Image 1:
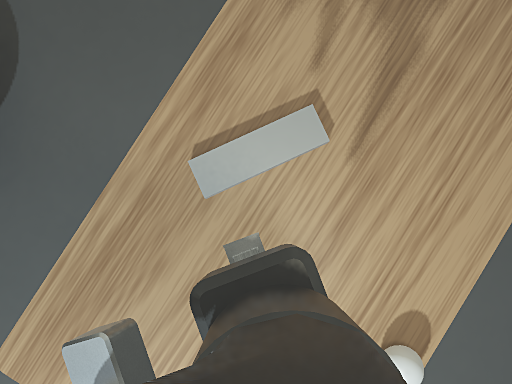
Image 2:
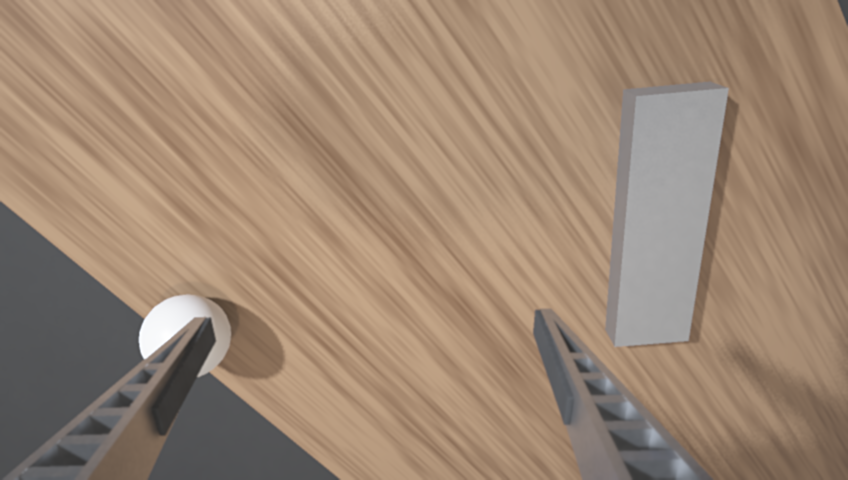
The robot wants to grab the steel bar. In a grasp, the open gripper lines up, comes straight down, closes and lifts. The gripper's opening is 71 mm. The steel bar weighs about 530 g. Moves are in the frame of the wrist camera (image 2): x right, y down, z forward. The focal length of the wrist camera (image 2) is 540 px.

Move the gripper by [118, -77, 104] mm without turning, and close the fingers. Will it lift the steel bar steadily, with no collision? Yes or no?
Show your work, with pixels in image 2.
Open fingertips: [597, 102] and [767, 99]
Their height above the table: 9 mm
Way in: clear.
The fingers overlap it by 5 mm from their tips.
Width at the pads: 36 mm
Once gripped, the pads press on it head-on.
Weight: about 530 g
Center of mass: [658, 225], 58 mm horizontally from the middle of where it's gripped
That's more twist than the pads can resist.
Answer: No
